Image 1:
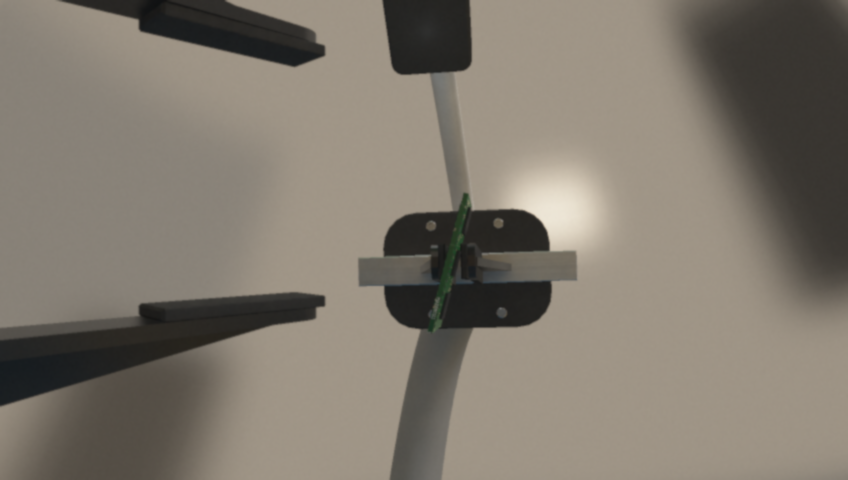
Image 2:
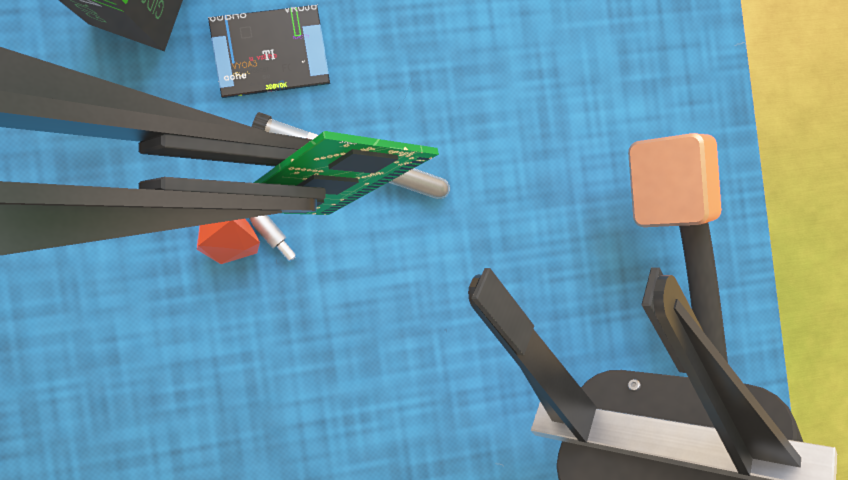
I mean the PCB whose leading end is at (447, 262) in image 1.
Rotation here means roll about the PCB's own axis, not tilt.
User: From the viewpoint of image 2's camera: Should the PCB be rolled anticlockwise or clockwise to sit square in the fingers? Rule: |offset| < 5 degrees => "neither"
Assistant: Clockwise

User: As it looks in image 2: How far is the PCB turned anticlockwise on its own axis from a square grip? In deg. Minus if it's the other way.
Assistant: 16

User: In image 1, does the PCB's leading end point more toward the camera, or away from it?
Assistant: Toward
